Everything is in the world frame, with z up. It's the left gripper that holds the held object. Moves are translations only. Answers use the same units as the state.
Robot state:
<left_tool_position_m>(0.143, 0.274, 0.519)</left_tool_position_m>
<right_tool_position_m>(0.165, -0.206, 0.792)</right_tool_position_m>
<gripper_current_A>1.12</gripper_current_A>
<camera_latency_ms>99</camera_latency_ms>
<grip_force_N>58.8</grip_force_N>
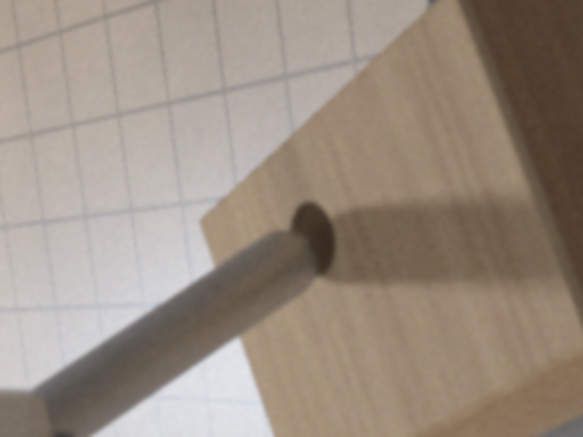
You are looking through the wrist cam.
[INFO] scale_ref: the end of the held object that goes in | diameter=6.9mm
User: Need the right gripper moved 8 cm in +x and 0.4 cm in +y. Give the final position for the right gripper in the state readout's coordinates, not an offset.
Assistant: (0.245, -0.202, 0.792)
